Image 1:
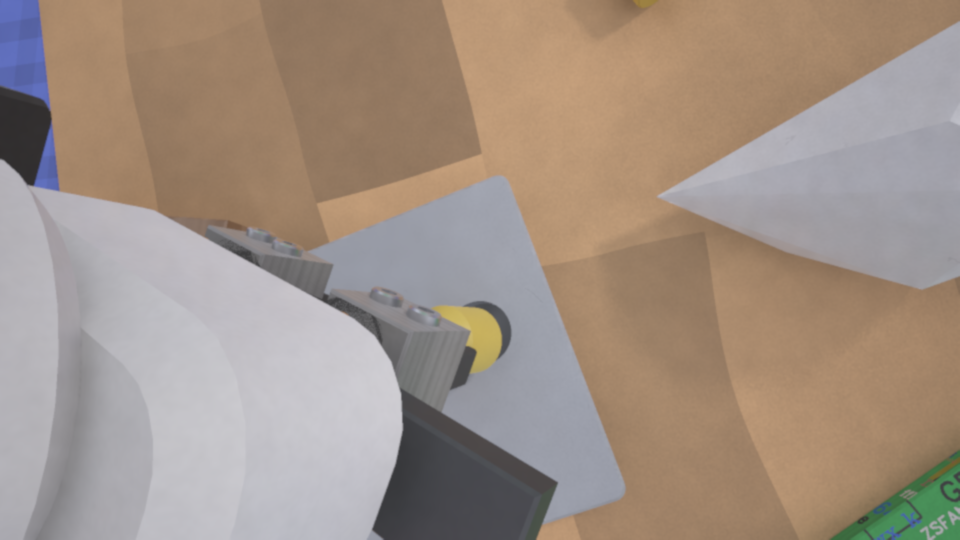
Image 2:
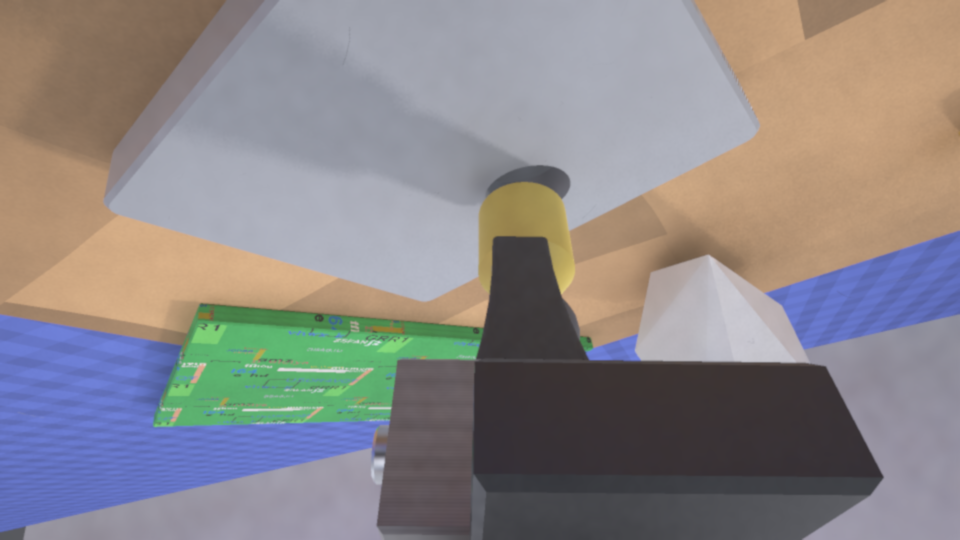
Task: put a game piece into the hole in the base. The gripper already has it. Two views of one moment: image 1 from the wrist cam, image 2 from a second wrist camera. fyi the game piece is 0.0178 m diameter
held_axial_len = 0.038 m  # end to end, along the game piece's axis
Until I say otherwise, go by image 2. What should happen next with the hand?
Tilt the game piece's rear end 5° right and 18° farther from the camera, pivoting on its leading end. Shift the game piece 2.2 mm right. Then slide it straight in.
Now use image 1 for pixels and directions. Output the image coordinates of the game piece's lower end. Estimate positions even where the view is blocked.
(473, 339)
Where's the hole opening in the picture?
(479, 332)
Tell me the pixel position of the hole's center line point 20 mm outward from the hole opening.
(466, 330)
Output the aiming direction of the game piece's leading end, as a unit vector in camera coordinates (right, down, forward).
[0.48, 0.10, 0.87]
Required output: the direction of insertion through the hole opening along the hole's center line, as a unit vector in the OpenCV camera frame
[0.17, 0.14, 0.97]
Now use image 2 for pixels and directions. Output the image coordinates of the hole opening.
(527, 192)
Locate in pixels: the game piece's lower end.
(521, 215)
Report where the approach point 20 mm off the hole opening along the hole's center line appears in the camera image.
(546, 277)
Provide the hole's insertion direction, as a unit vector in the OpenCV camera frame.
[-0.15, -0.89, 0.43]
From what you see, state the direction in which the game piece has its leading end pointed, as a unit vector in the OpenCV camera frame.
[0.00, -0.73, 0.68]
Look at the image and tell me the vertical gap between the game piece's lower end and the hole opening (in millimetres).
5.4 mm
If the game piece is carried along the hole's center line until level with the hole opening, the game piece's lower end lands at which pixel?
(517, 193)
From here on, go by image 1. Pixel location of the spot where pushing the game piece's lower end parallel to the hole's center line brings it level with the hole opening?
(477, 340)
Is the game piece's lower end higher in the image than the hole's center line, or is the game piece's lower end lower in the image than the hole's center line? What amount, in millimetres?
lower, 2.1 mm
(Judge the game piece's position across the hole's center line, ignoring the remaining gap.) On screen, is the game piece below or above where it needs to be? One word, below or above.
below
